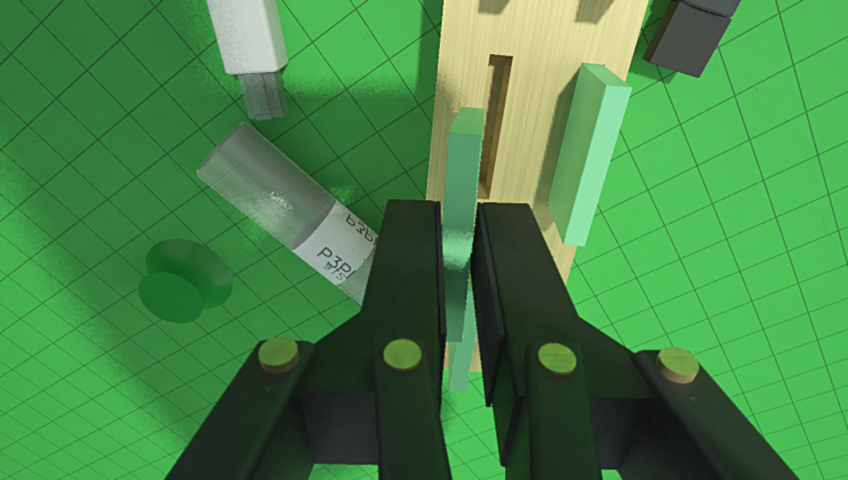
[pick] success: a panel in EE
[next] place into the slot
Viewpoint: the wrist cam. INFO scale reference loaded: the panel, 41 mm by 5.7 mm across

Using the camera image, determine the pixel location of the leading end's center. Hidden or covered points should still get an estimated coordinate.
(466, 189)

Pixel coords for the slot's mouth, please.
(489, 132)

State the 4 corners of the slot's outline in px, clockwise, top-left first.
(489, 53), (513, 56), (489, 199), (468, 197)

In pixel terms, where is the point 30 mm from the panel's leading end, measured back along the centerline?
(458, 231)

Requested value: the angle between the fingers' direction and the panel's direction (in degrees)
16 deg

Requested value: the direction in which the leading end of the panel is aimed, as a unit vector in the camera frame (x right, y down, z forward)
[0.13, -0.37, 0.92]

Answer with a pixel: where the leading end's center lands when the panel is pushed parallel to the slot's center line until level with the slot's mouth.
(464, 161)

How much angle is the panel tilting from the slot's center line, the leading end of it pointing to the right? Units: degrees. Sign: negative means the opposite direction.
+3

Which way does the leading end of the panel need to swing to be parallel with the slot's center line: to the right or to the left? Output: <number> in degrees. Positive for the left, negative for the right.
+3

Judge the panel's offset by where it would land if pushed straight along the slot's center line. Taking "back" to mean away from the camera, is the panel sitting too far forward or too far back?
too far back

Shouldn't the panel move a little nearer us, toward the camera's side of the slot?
Yes

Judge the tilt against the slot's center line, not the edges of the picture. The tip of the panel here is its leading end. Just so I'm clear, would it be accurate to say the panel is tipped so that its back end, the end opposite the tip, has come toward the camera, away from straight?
Yes

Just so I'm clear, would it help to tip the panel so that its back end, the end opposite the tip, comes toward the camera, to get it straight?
No

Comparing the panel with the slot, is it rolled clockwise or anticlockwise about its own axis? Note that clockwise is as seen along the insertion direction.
Anticlockwise
